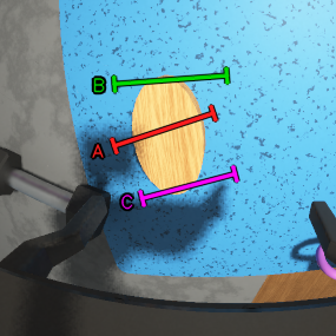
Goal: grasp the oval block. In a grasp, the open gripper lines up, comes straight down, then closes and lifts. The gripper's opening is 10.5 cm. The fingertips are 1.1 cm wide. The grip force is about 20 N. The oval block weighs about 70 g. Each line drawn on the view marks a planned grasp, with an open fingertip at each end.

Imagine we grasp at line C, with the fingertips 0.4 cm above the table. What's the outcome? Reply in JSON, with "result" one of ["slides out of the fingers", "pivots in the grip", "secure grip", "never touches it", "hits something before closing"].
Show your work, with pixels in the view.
Open fingertips: [142, 198] and [235, 173]
Way in: clear.
The fingers overlap it by 1.7 cm from their tips.
They meet a corner or a slope.
That's too steep for friction to hold.
Answer: {"result": "slides out of the fingers"}
